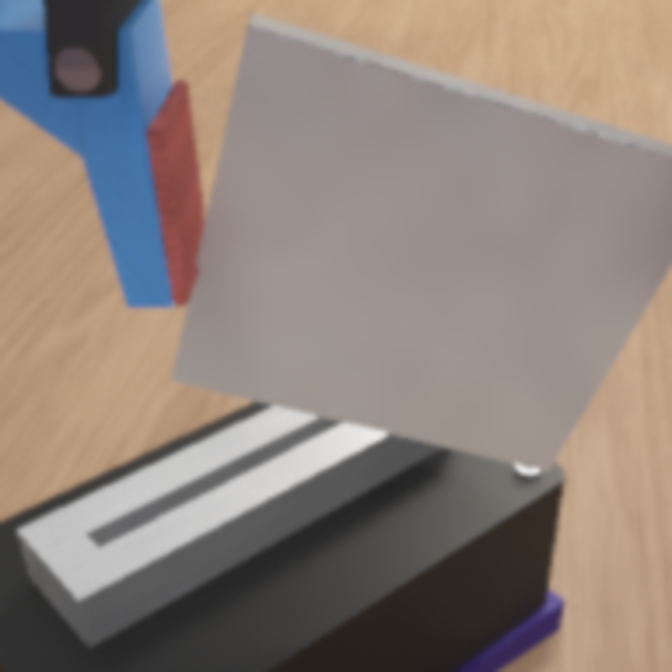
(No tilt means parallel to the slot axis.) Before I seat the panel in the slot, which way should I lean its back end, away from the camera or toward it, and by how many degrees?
Away from the camera, by 9 degrees.

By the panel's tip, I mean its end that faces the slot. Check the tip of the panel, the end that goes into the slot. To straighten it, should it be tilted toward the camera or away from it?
Toward the camera

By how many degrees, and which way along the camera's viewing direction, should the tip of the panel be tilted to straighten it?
9° toward the camera

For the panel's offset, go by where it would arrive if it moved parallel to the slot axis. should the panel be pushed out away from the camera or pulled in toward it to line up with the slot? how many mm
pushed out away from the camera, 7.9 mm

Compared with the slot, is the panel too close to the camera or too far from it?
Too close

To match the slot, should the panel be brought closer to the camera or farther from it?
Farther

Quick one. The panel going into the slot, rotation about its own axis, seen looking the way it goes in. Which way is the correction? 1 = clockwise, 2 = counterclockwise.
2

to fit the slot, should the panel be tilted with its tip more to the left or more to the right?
right

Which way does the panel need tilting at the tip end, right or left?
Right

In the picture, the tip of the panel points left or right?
left

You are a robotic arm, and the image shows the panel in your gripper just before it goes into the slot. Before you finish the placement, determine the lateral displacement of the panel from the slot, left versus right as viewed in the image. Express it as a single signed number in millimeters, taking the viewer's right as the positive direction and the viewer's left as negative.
+16.4 mm
